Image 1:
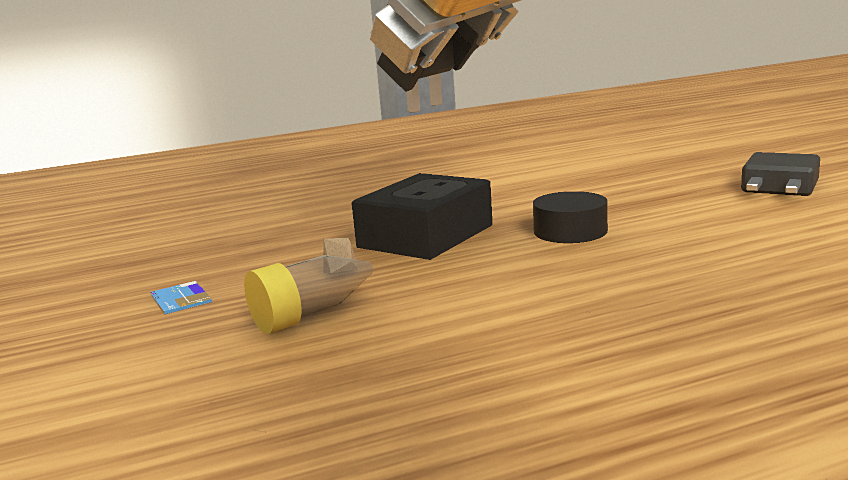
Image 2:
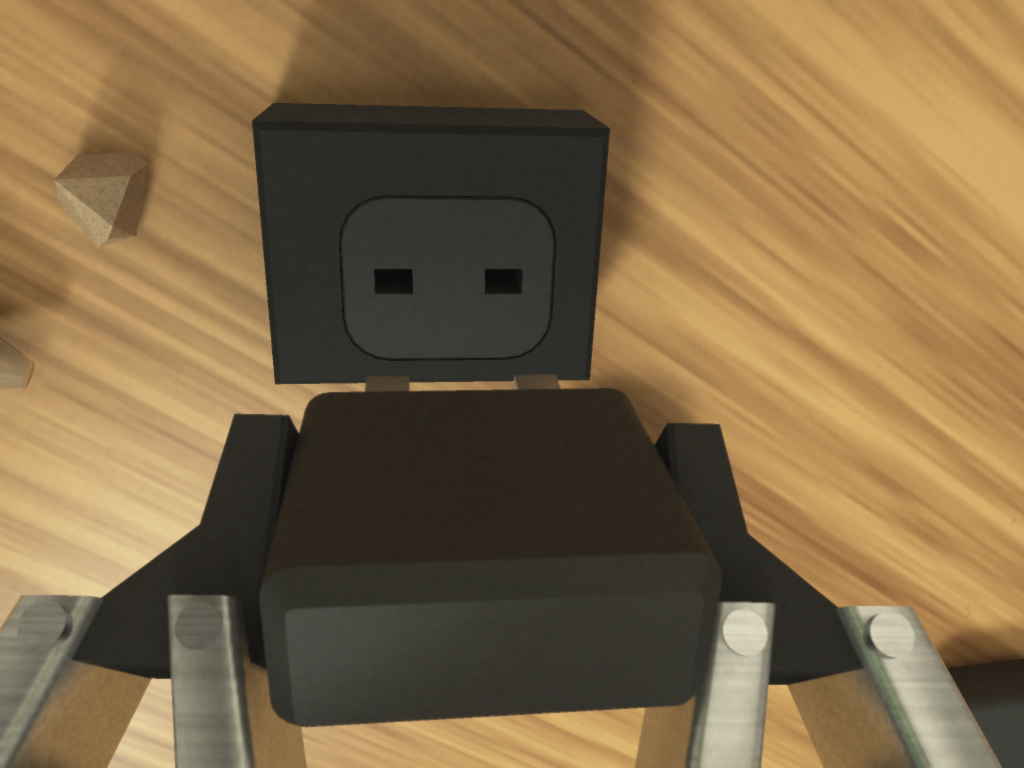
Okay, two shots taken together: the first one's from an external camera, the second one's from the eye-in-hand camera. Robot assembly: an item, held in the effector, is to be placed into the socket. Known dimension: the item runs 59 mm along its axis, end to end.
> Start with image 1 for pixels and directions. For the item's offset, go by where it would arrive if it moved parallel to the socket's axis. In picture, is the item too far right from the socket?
Yes
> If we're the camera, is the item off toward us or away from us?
toward us
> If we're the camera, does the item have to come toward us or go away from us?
away from us
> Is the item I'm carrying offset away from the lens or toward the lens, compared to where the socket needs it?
It's offset toward the lens.
